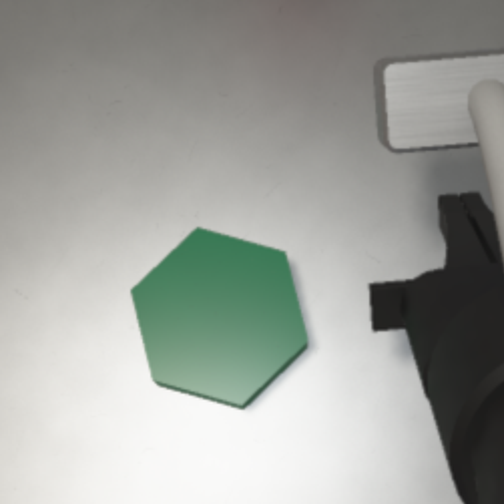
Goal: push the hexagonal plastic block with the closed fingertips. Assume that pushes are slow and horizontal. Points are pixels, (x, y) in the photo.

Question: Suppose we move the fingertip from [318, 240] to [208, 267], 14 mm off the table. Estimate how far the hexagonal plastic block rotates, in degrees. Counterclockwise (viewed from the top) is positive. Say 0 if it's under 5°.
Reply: 17
